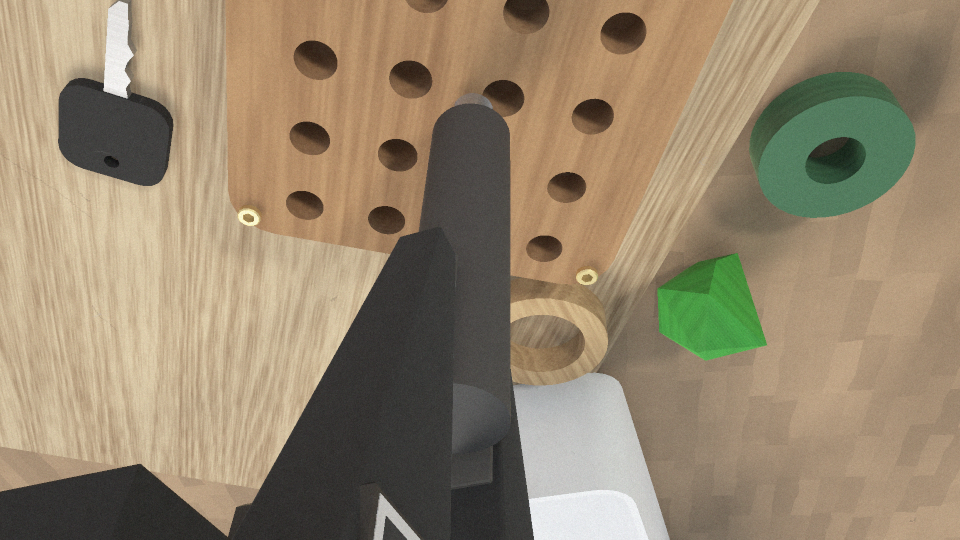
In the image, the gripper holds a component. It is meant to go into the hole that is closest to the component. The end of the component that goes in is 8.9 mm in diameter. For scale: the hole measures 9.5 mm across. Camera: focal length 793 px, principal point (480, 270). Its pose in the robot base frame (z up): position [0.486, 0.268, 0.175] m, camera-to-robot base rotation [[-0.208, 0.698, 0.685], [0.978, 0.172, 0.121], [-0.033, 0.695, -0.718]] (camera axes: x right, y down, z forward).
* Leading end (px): (473, 109)
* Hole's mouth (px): (503, 98)
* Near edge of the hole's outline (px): (504, 79)
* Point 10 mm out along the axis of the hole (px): (502, 124)
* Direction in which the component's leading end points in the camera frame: [0.03, -0.69, 0.73]
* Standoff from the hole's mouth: 2 mm
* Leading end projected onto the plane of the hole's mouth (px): (473, 105)

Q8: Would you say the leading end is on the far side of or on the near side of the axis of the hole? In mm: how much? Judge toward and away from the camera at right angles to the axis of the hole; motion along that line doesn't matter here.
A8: Far side, 2 mm

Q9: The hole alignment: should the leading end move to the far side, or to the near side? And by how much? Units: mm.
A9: Near side, 2 mm

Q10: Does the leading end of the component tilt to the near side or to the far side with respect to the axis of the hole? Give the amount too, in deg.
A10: Far side, 1°

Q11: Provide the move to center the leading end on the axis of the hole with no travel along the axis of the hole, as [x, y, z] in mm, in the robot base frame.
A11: [-3.2, 6.1, 0.0]

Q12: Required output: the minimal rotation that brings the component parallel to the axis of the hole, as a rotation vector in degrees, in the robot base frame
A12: [0, 1, 0]

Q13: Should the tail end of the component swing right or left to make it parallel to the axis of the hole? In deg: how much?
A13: 0°

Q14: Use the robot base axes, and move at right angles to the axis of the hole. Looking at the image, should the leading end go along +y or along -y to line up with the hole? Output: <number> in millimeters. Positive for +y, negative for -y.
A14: +6
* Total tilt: 1°
